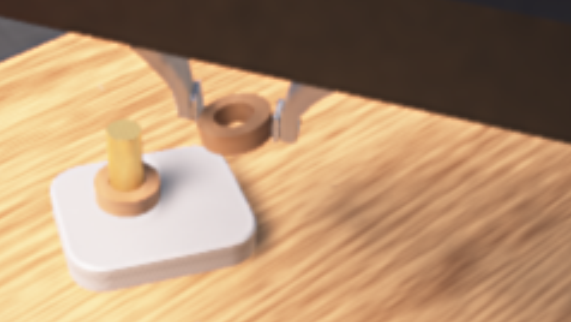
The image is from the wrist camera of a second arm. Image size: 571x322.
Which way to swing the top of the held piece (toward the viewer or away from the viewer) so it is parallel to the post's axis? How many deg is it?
Toward, 3°
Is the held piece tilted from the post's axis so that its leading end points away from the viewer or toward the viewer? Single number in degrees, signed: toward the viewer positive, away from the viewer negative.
3
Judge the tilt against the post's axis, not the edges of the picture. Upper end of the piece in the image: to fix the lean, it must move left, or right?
right
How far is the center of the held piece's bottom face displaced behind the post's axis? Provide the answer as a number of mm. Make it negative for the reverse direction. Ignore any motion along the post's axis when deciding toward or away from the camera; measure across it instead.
-12.6
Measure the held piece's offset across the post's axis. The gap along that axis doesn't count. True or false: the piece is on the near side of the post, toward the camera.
True
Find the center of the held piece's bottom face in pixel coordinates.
[238, 134]
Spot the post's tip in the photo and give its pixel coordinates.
[123, 129]
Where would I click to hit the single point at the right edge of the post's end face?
[141, 129]
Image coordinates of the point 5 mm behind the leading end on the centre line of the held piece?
[233, 114]
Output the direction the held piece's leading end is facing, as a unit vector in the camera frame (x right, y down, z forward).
[0.26, 0.76, 0.60]
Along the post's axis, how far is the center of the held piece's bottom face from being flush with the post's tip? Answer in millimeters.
7.9 mm
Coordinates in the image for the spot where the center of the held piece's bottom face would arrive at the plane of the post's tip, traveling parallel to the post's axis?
[237, 163]
